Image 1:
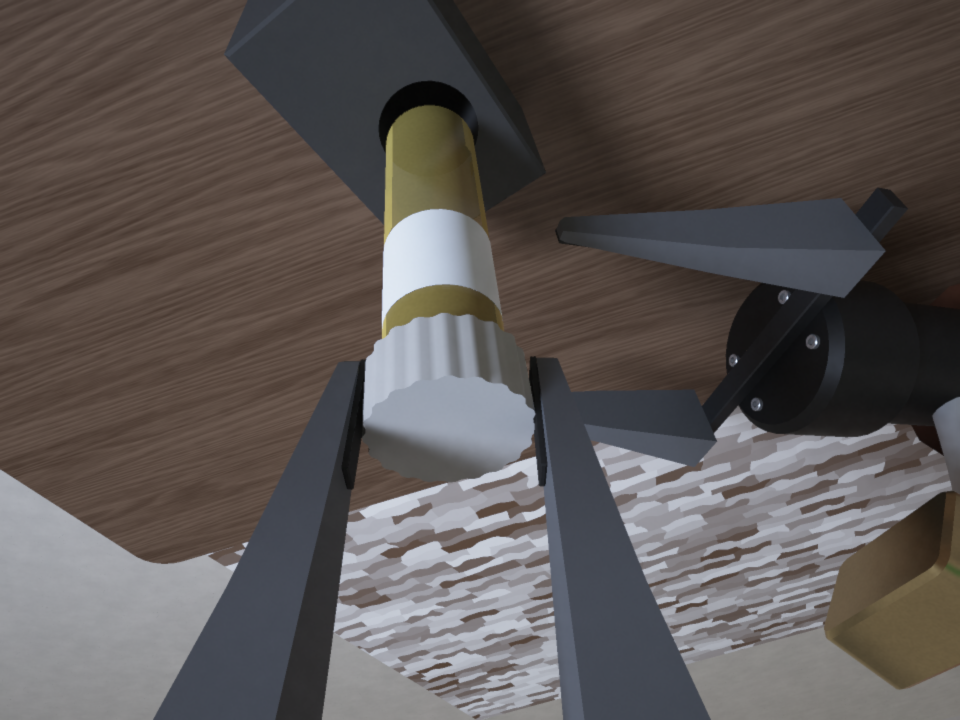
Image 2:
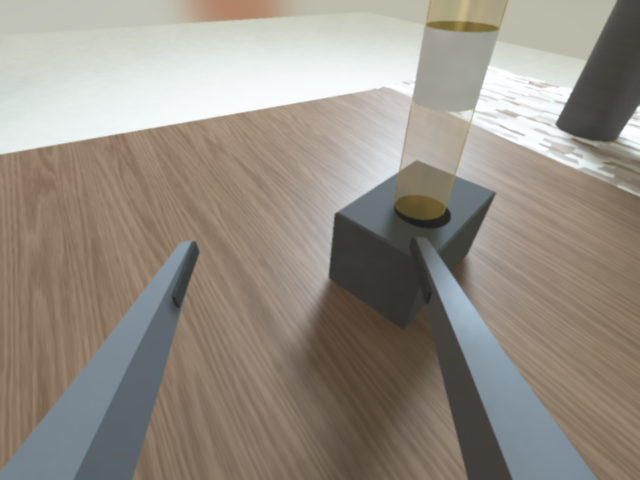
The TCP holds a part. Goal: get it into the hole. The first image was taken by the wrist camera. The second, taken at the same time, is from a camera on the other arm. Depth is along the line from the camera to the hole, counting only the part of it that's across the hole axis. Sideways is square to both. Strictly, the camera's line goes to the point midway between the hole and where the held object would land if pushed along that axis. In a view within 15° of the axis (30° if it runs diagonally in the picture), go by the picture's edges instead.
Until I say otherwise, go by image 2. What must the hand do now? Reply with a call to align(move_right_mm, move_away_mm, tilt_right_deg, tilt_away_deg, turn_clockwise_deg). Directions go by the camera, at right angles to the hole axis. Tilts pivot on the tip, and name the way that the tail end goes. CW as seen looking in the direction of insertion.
align(2.2, 1.7, 3, 0, 0)
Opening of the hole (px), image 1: [428, 131]
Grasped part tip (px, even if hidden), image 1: [430, 145]
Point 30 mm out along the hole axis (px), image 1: [436, 189]
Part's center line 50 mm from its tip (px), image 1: [438, 263]
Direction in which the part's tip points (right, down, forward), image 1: [-0.09, -0.72, 0.68]
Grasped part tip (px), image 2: [418, 206]
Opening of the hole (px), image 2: [422, 210]
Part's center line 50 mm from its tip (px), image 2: [445, 92]
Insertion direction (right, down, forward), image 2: [-0.05, 0.75, 0.66]
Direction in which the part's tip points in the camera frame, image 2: [-0.01, 0.76, 0.65]
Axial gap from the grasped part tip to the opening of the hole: 2.8 mm
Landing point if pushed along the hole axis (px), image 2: [416, 211]
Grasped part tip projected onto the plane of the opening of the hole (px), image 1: [429, 140]
